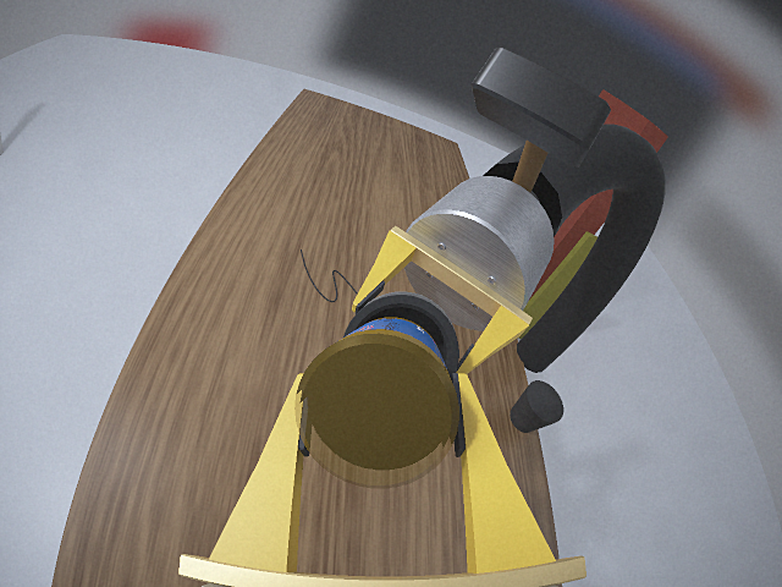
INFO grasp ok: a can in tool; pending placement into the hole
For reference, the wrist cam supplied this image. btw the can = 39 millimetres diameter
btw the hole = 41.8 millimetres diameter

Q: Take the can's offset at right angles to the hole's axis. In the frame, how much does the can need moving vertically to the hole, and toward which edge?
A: 2 mm, toward the top edge
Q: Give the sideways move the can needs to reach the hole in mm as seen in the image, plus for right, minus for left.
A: +2 mm
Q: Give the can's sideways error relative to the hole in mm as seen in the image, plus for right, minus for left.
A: -2 mm
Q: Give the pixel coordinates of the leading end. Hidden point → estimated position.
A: (391, 366)
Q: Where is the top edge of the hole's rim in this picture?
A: (399, 307)
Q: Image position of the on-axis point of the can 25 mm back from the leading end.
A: (387, 380)
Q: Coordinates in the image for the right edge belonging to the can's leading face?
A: (436, 366)
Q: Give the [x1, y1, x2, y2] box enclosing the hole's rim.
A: [353, 307, 447, 399]
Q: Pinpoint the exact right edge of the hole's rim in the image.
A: (447, 354)
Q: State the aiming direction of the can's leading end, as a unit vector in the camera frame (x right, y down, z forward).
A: [0.06, 0.00, 1.00]
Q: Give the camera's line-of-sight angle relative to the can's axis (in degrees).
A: 11
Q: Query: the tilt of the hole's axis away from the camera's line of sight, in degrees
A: 9
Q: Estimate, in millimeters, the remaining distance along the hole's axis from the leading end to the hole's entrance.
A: Hard to tell when looking along the axis: about 5 to 23 mm. A side view would settle it.
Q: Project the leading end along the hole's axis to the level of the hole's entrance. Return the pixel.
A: (394, 358)
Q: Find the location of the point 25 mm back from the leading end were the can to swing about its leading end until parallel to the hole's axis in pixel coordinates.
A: (386, 380)
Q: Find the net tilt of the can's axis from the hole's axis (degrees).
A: 0
